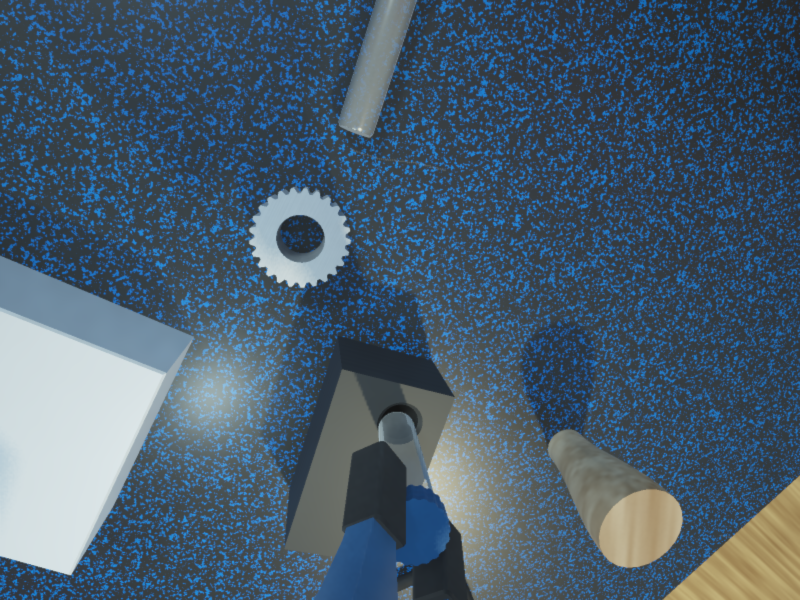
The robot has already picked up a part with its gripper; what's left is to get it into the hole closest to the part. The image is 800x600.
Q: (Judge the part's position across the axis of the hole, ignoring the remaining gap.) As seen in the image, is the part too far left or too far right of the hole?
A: Too far left
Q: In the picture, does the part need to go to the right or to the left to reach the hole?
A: It needs to go to the right.
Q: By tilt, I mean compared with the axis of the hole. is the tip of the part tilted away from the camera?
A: yes
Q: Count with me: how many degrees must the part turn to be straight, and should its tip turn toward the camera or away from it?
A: 9 degrees, toward the camera.
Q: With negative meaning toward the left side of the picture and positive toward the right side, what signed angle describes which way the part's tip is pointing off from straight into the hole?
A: +3°
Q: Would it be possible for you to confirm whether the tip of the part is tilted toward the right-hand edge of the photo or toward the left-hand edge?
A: It is tilted toward the right-hand edge.
